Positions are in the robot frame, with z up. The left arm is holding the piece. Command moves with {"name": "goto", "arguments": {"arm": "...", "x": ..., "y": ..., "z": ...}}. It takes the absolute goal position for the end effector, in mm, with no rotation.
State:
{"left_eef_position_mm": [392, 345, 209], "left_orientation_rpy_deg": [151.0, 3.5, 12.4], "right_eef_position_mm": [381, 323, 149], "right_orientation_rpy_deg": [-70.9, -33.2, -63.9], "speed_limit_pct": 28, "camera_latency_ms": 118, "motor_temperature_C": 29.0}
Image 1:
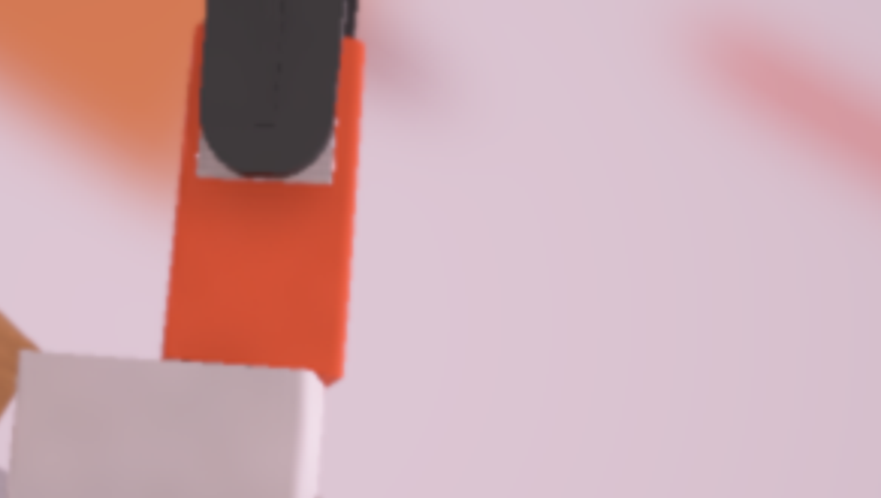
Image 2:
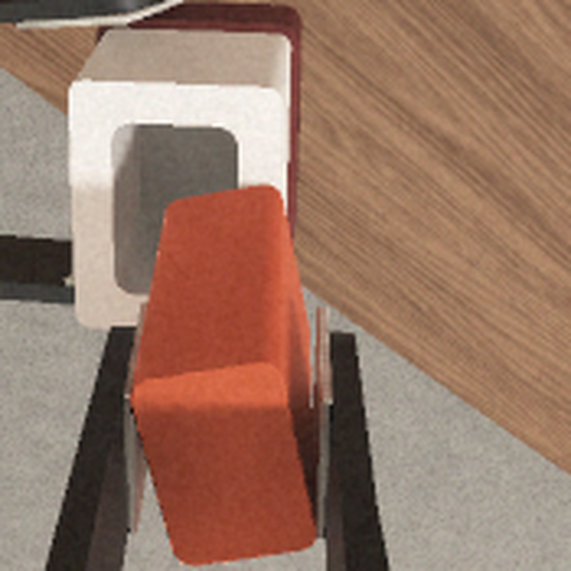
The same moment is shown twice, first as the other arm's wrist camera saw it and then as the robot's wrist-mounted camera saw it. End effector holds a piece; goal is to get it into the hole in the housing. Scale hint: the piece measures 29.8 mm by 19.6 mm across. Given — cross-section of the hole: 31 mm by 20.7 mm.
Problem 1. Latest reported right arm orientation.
[-70.9, -33.2, -63.9]
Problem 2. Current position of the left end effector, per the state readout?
[392, 345, 209]
